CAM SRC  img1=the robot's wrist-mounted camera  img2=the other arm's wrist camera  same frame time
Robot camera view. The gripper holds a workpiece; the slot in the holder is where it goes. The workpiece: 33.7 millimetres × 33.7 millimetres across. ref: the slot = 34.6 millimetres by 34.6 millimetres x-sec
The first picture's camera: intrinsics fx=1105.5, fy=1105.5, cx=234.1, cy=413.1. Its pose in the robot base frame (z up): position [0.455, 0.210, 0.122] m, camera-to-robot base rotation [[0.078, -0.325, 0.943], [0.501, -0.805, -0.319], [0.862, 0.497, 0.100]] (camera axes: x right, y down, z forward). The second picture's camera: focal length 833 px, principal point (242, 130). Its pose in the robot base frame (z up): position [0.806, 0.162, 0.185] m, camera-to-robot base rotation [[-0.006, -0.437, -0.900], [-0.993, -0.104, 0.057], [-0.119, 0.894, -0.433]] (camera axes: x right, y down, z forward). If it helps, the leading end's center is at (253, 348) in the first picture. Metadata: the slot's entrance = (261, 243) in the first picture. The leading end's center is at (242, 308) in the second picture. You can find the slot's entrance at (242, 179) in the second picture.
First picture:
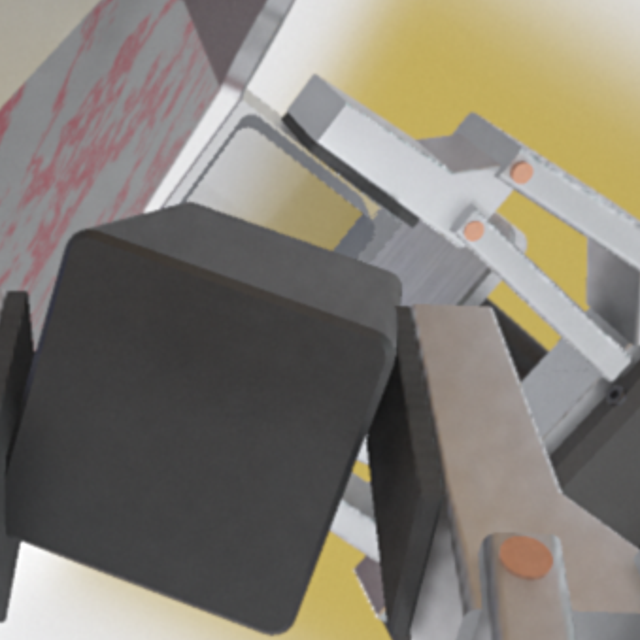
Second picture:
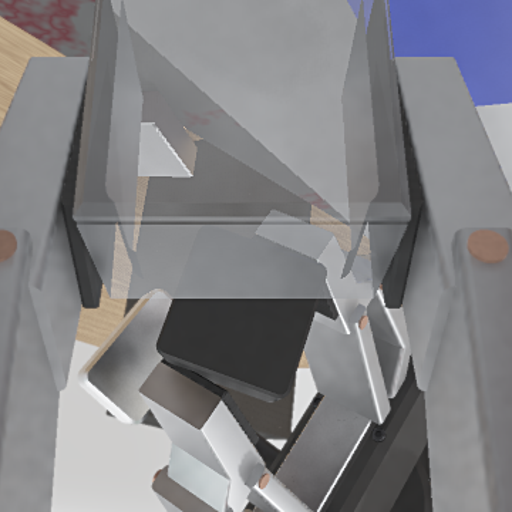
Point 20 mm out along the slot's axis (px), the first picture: (259, 265)
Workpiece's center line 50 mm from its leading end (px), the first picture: (181, 440)
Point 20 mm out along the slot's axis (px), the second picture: (242, 225)
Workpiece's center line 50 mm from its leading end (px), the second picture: (240, 329)
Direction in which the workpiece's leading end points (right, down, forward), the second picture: [0.01, -0.33, -0.94]
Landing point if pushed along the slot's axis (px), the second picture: (243, 179)
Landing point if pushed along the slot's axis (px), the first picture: (261, 244)
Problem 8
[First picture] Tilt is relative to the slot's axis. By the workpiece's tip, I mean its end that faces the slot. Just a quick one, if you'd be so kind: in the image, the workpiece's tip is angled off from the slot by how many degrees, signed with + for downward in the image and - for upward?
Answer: +6°
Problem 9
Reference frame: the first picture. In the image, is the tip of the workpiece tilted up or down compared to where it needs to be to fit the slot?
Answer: down
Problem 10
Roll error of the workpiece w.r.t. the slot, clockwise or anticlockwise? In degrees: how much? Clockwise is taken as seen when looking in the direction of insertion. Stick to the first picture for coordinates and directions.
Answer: Anticlockwise, 19°
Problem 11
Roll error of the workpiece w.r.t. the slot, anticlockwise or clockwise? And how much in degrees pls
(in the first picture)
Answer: Anticlockwise, 19°
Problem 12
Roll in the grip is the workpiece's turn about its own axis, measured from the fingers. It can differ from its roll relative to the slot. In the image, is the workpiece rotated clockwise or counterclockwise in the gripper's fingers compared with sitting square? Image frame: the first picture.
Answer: clockwise
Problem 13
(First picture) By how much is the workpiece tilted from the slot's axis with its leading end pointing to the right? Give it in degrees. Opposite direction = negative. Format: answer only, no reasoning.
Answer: 7
